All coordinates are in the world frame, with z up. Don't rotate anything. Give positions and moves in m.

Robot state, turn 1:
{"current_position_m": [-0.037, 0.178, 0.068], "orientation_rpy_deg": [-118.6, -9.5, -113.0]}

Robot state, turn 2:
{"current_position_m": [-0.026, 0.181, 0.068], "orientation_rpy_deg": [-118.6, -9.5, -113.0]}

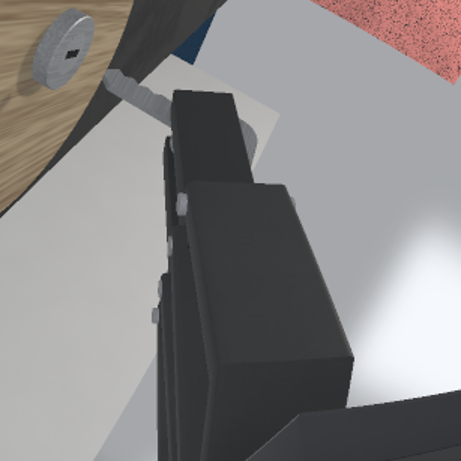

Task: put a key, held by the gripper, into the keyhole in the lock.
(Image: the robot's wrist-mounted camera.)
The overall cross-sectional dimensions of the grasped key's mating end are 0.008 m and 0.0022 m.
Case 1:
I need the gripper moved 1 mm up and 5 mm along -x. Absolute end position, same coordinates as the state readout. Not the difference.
[-0.031, 0.181, 0.069]

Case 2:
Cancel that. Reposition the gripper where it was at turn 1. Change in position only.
[-0.011, -0.003, 0.000]
